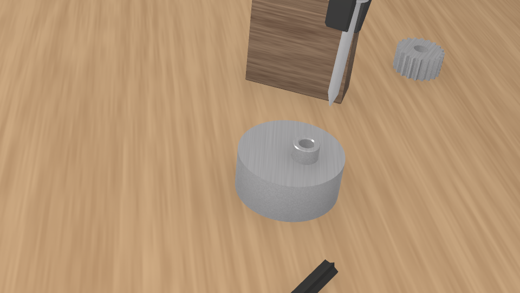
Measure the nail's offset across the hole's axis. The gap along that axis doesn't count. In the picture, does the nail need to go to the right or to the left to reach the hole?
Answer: It needs to go to the left.

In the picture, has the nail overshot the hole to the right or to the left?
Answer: It has overshot to the right.

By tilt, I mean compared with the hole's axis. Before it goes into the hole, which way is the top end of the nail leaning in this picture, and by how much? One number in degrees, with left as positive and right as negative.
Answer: -3.1°

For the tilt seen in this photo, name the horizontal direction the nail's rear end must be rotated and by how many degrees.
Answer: Left, 3.1°

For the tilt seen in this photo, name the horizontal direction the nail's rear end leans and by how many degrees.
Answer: Right, 3.1°

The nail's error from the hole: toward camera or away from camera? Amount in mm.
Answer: Toward camera, 3.1 mm.

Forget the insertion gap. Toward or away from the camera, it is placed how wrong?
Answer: Too much toward the camera

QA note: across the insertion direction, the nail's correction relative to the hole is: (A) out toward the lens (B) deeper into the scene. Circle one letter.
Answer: B
